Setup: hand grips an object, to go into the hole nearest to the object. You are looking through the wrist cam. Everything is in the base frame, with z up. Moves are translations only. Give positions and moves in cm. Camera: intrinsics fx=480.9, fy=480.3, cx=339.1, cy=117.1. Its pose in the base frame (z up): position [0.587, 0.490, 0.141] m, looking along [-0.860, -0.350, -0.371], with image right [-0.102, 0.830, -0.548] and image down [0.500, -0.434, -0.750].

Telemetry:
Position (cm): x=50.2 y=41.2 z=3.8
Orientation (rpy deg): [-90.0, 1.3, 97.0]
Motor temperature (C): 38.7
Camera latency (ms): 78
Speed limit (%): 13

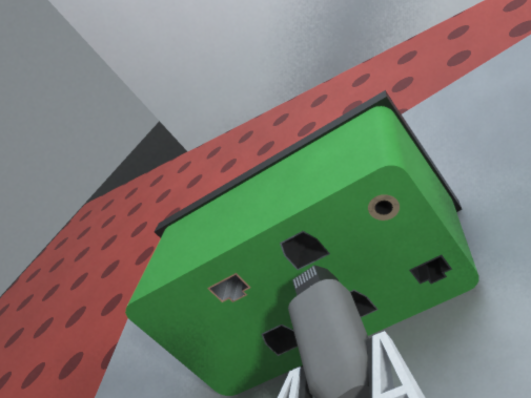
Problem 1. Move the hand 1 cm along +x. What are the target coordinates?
x=51.2 y=41.2 z=3.8
